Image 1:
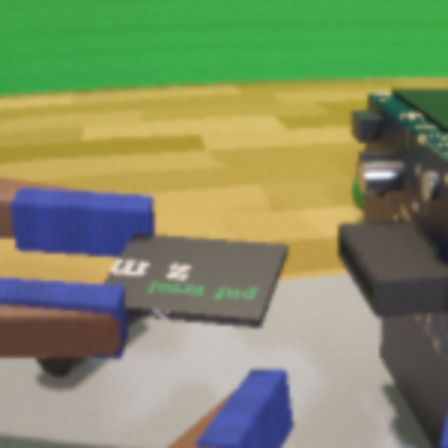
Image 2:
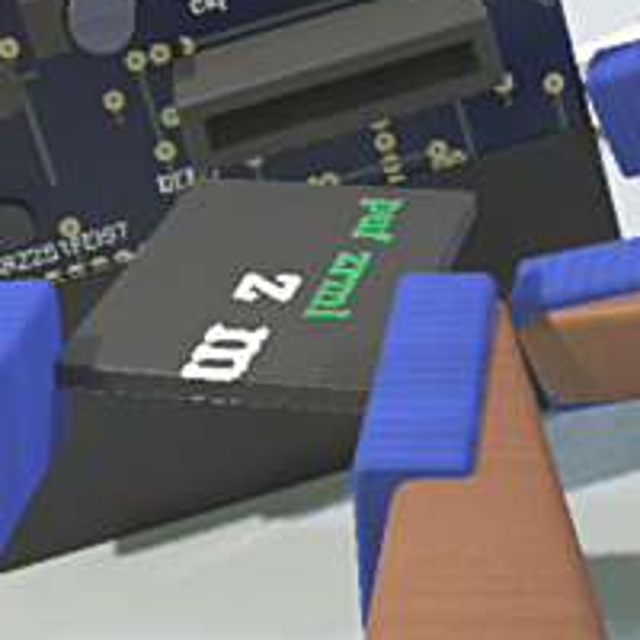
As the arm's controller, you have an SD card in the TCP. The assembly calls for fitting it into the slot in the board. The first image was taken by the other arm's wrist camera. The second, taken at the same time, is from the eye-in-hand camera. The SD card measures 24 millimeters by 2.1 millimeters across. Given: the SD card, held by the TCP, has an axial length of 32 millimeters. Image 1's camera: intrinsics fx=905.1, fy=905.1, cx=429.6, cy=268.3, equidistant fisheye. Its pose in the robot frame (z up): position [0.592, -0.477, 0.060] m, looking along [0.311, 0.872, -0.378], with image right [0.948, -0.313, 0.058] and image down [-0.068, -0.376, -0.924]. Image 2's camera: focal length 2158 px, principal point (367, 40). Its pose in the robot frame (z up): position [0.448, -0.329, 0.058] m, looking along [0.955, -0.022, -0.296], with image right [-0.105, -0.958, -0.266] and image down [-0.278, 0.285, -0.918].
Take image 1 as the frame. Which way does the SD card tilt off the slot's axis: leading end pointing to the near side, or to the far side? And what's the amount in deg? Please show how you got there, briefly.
If it were straight, the SD card would be seen about 82° from end-on
It's seen about 102° from end-on
Its rear end leans 102 - 82 = 20° to the far side, so its leading end points to the near side
So: Near side, 20°
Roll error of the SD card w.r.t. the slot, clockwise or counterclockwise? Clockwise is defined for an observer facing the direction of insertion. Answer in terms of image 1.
Clockwise
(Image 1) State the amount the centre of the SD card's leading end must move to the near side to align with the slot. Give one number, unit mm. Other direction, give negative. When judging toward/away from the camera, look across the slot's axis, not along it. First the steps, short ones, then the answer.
Image 1: leading end at (275, 284), slot at (354, 267)
Image 2: leading end at (335, 194), slot at (342, 95)
Let g be the gap along the axis, d the offset away from image 1's camera, and s the offset downward in image 1
s ≈ 2.0 mm
In image 1 it looks 14.7 mm out along the axis: 0.97 g + 0.23 d = 14.7
In image 2 it looks -3.0 mm across the axis (right is positive): -0.92 d + 0.39 s = -3.0
Solving: g = 14.2 mm, d = 4.1 mm
So: 4.1
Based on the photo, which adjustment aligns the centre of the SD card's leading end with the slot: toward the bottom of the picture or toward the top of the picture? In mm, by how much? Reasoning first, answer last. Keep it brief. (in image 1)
Leading end at (275, 284), slot at (354, 267)
Gap along the axis ≈ 14.2 mm
Pushed straight in, it lands at (350, 278)
Its miss has a component of 10.9 px toward the bottom of the picture
Scale that way ≈ 5.43 px/mm
Offset = 10.9 / 5.43 = 2.0 mm
So: Up, 2.0 mm
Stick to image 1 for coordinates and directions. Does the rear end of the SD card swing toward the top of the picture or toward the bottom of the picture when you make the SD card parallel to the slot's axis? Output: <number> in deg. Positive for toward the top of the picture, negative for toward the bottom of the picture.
-9
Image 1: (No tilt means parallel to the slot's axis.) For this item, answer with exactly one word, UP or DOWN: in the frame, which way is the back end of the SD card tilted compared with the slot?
UP
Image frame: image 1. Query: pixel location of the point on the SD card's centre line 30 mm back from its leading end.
(123, 271)
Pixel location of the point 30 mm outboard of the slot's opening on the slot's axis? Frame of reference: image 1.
(190, 279)
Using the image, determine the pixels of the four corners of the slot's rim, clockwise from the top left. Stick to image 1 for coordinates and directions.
(339, 235), (373, 286), (372, 304), (339, 251)
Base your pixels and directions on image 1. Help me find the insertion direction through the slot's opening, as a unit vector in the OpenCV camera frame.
[0.95, -0.07, 0.31]
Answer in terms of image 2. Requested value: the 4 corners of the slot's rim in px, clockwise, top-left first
(200, 118), (472, 38), (482, 72), (211, 152)
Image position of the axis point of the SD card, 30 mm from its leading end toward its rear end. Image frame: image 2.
(219, 374)
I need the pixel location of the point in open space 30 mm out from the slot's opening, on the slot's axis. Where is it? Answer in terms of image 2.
(379, 214)
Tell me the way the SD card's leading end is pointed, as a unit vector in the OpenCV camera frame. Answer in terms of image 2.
[0.26, -0.36, 0.90]
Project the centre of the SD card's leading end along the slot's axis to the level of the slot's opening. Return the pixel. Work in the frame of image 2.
(320, 140)
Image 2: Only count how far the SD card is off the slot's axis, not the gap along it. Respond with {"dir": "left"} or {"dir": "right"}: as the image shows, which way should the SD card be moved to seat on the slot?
{"dir": "right"}
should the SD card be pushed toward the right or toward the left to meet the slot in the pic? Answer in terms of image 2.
toward the right
